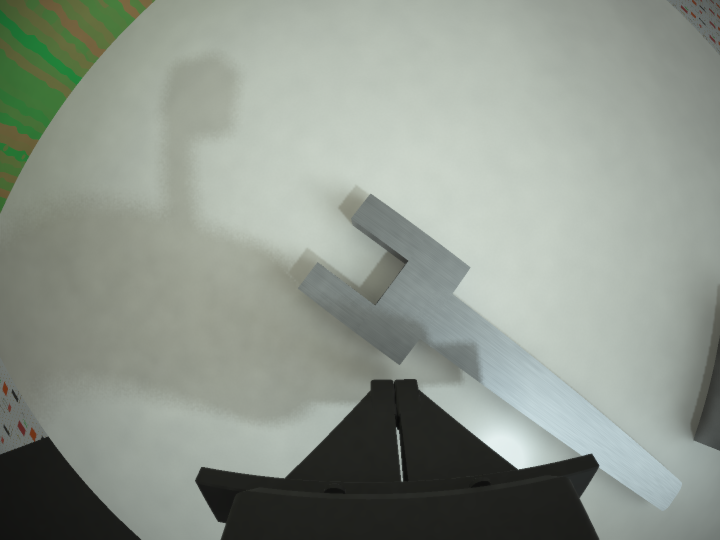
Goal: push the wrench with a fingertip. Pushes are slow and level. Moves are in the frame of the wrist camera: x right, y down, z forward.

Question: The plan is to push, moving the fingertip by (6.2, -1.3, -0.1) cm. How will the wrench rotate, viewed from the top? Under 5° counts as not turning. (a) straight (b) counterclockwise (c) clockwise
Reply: c

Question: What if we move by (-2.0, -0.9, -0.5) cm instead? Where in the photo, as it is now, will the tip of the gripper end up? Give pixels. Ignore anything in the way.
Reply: (341, 367)

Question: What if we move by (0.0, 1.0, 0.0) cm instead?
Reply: (392, 410)

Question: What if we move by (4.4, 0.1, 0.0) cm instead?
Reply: (500, 382)

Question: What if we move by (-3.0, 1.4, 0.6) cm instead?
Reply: (317, 412)
